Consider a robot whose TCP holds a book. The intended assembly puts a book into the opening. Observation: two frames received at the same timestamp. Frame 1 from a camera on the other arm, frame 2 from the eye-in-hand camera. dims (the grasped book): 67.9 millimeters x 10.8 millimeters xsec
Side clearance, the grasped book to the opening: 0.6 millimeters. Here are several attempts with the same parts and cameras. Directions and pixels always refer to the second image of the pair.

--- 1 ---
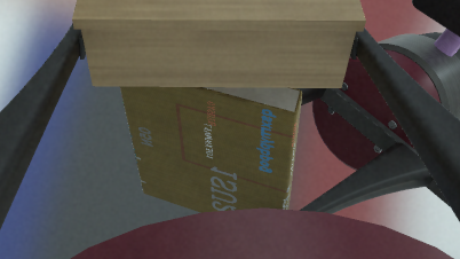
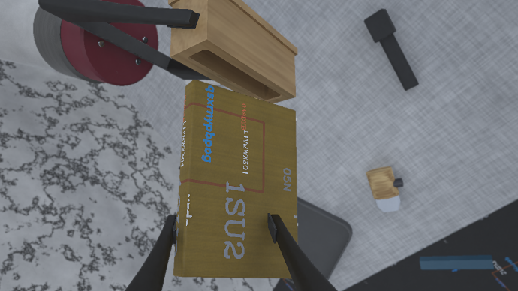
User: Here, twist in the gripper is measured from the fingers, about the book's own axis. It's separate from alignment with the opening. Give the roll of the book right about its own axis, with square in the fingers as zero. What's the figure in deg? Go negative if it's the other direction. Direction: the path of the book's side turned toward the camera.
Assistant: 29.5

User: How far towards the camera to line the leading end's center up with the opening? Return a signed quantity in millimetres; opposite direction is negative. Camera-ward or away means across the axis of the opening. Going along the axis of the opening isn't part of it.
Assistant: 3
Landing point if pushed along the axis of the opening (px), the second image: (244, 81)
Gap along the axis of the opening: 10 mm

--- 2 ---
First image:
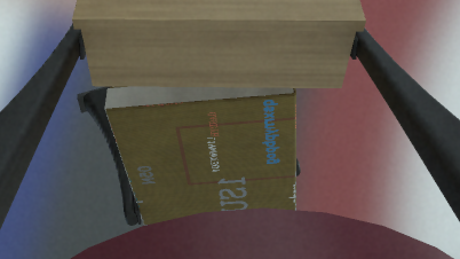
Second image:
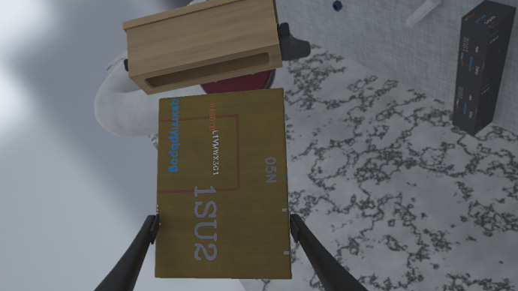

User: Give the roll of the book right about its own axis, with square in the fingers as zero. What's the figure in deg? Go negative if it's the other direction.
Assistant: -13.1

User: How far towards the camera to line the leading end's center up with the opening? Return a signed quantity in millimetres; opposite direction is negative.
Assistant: 1
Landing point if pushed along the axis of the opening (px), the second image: (218, 71)
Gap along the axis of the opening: 15 mm
